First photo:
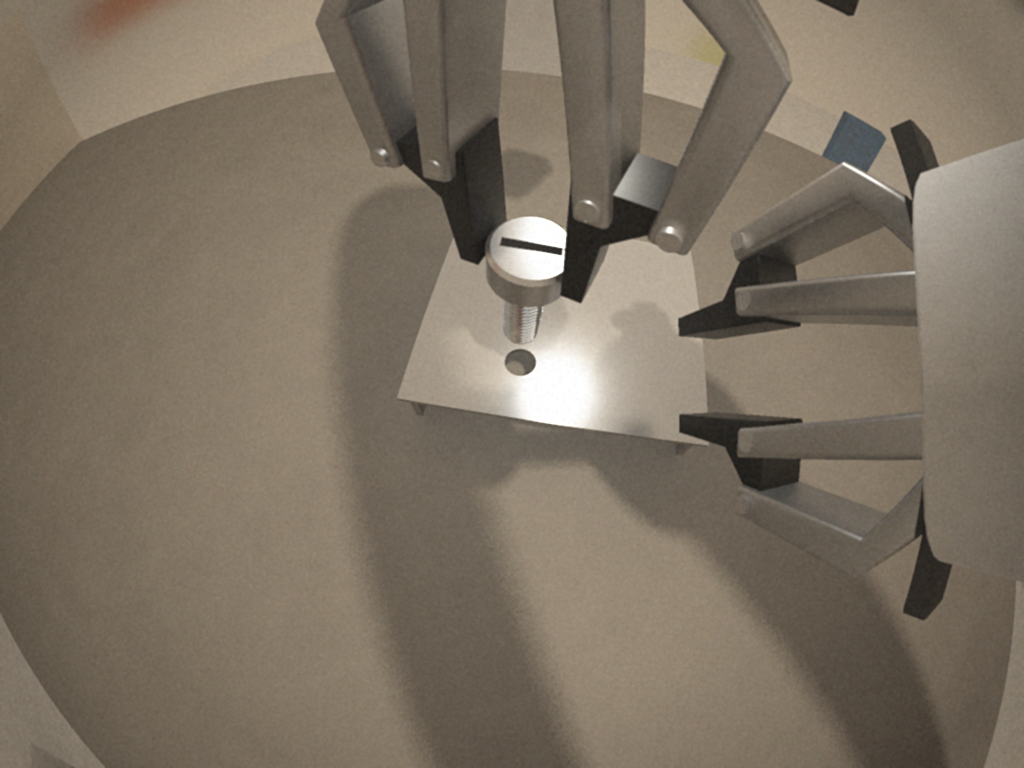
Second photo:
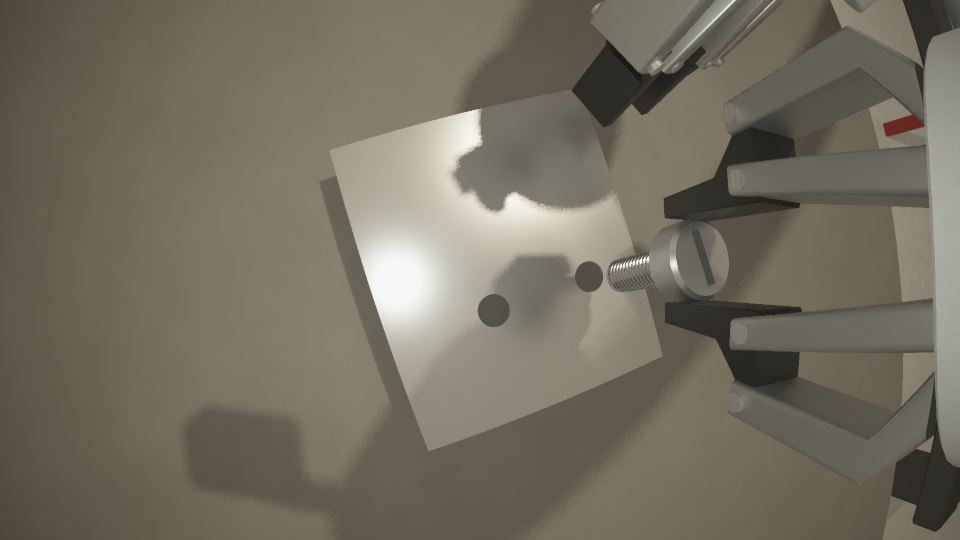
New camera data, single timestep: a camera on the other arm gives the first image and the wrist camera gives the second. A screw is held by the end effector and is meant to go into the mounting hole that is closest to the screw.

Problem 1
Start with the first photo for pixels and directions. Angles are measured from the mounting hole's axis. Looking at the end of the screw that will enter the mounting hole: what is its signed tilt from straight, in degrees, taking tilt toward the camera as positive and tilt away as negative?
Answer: -7°

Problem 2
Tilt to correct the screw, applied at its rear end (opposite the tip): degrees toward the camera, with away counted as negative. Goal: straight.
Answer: -7°

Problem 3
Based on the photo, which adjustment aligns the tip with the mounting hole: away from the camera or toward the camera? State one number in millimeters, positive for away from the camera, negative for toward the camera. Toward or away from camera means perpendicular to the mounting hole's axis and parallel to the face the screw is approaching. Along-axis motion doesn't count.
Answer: 1

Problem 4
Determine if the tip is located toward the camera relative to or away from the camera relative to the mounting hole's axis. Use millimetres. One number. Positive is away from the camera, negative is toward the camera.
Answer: -1

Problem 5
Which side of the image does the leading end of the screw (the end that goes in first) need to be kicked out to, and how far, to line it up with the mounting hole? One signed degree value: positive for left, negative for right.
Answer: -3°
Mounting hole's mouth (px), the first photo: (520, 362)
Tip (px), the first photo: (520, 329)
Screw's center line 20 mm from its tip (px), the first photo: (524, 297)
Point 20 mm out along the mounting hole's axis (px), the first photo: (521, 332)
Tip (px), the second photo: (619, 275)
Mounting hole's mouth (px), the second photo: (589, 276)
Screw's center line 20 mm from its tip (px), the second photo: (653, 268)
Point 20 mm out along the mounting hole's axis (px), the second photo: (612, 276)
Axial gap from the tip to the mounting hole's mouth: 23 mm
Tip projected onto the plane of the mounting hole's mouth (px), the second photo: (592, 276)
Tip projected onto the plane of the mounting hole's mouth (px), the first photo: (519, 364)
